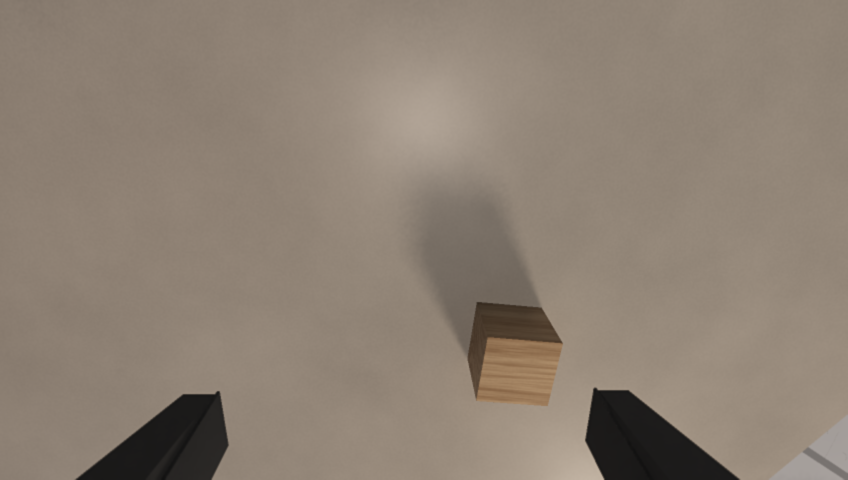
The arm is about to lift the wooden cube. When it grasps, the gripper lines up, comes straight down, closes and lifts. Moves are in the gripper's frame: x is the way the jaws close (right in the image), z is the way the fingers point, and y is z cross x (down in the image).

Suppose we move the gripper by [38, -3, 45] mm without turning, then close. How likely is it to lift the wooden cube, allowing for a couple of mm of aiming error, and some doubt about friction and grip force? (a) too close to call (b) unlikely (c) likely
c

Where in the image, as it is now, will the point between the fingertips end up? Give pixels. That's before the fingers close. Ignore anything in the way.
[523, 313]

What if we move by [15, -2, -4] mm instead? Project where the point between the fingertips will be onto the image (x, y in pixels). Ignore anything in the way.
[475, 418]

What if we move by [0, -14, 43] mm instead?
[409, 287]

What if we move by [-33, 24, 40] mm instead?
[313, 392]

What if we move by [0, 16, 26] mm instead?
[409, 400]
